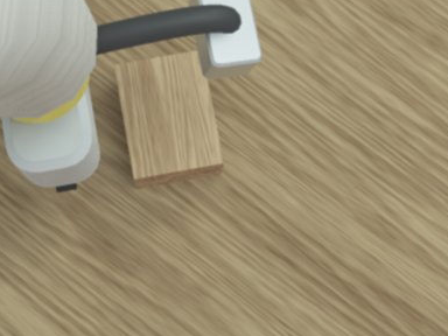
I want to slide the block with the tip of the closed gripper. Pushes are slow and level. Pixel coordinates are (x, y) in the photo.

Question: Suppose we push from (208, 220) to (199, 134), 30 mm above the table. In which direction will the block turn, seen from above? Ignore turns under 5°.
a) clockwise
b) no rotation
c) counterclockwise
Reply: c
